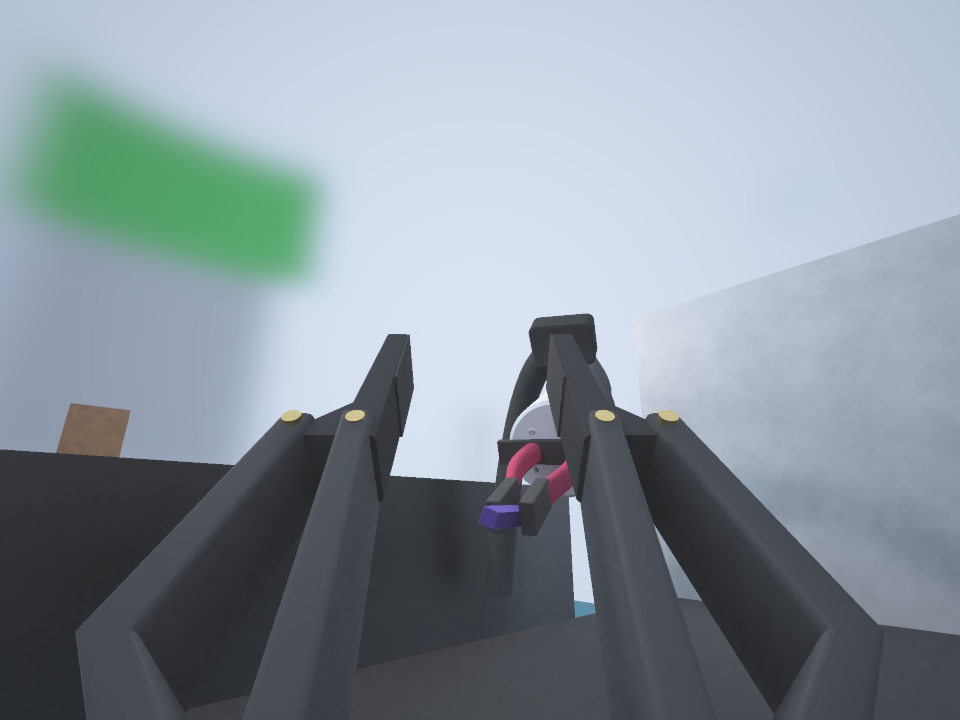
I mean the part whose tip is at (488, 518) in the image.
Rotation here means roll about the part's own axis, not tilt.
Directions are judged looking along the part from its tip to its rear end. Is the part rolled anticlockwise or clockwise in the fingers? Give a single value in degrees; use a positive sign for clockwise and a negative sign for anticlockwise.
19
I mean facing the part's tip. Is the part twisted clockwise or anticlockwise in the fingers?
Clockwise
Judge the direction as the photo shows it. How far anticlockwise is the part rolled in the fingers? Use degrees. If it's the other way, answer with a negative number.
-19
